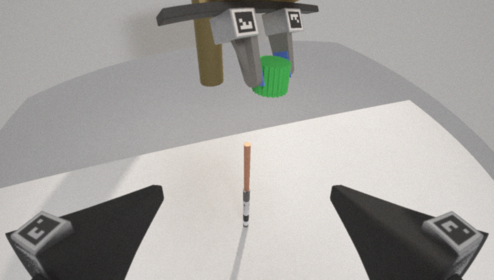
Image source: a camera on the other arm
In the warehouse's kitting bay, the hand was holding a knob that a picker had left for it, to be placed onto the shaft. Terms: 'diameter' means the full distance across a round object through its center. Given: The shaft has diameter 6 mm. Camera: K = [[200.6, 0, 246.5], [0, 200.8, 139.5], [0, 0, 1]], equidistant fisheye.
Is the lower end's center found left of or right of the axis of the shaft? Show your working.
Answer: Lower end at [269, 89], shaft at [247, 144]
Gap along the axis ≈ 50.0 mm
Pushed straight on, it lands at [264, 142]
Its miss has a component of 17.5 px right
Scale that way ≈ 1.19 px/mm
Offset = 17.5 / 1.19 = 14.7 mm
=> right
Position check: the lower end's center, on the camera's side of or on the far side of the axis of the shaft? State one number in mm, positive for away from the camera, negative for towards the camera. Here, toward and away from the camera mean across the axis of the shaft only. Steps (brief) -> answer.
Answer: Lower end at [269, 89], shaft at [247, 144]
Gap along the axis ≈ 50.0 mm
Pushed straight on, it lands at [264, 142]
Its miss has a component of 2.4 px away from the camera
Scale that way ≈ 0.8 px/mm
Offset = 2.4 / 0.8 = 3.0 mm
=> 3.0
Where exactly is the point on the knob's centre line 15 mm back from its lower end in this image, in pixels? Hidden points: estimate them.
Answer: [271, 69]
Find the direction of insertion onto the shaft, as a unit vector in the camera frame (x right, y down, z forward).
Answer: [-0.01, 0.75, 0.66]
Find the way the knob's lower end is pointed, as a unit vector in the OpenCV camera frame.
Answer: [-0.02, 0.75, 0.67]
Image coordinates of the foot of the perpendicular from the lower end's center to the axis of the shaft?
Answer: [248, 89]
